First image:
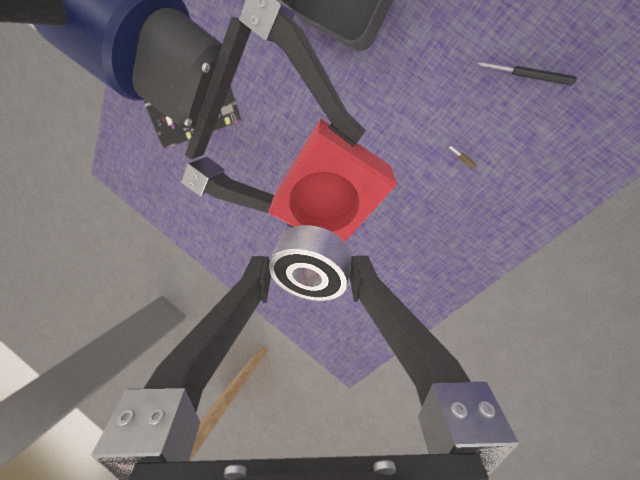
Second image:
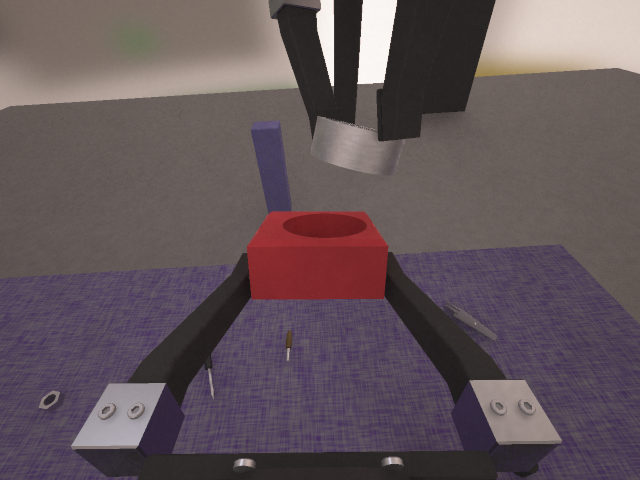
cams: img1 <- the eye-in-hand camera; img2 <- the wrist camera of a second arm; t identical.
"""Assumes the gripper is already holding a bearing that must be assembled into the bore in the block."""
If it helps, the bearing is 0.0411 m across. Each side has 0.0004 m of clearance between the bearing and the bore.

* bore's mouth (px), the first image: (324, 204)
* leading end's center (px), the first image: (315, 253)
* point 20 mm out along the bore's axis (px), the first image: (322, 223)
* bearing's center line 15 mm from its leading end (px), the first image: (307, 275)
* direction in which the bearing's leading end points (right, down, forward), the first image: [0.23, -0.70, 0.68]
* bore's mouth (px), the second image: (324, 224)
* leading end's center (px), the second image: (352, 162)
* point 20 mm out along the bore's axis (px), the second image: (324, 183)
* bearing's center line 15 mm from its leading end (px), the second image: (360, 129)
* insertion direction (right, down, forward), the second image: [0.00, 0.94, 0.33]
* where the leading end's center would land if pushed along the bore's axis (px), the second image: (350, 221)
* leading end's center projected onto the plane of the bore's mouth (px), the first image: (317, 222)
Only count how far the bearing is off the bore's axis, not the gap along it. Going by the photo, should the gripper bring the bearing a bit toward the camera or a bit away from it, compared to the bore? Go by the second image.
A bit toward the camera, 5 mm.
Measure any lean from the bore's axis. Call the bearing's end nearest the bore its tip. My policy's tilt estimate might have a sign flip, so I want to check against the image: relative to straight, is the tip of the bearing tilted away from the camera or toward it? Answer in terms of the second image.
The tip is tilted away from the camera.
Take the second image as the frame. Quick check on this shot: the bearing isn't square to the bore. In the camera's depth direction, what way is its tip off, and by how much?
Away from the camera, 4°
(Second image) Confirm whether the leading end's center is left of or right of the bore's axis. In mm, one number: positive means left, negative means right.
-13
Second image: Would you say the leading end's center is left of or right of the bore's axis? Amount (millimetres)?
right, 13 mm
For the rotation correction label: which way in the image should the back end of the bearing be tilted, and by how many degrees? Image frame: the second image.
Left, 13°
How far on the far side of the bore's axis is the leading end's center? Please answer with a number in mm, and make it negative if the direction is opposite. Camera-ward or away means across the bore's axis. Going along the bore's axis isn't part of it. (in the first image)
13
